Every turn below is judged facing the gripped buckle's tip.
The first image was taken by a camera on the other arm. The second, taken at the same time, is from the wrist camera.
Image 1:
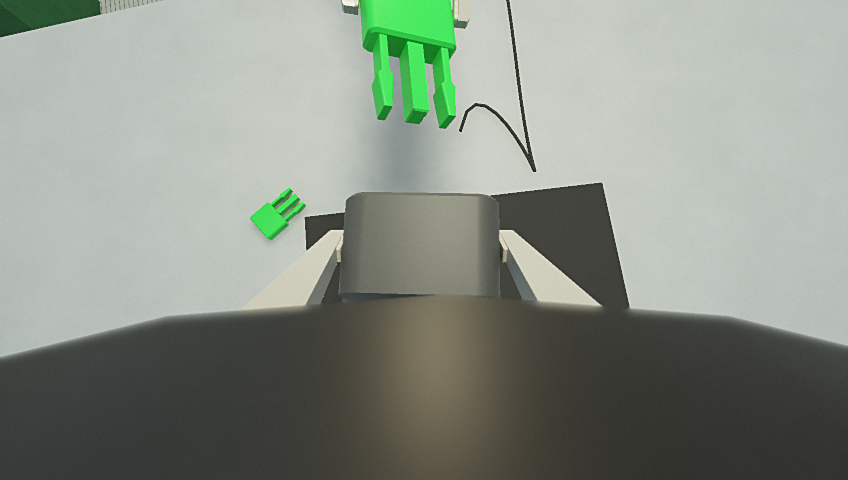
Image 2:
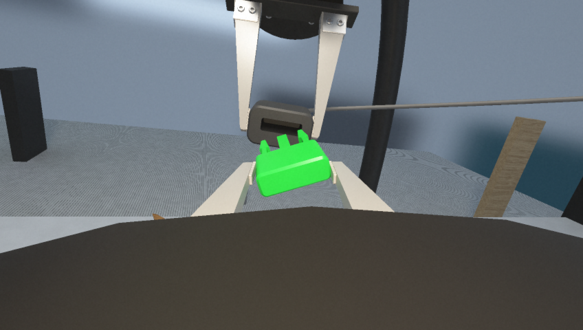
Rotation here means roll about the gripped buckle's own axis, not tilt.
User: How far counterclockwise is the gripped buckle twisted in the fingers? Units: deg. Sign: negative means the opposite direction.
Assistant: -14.1
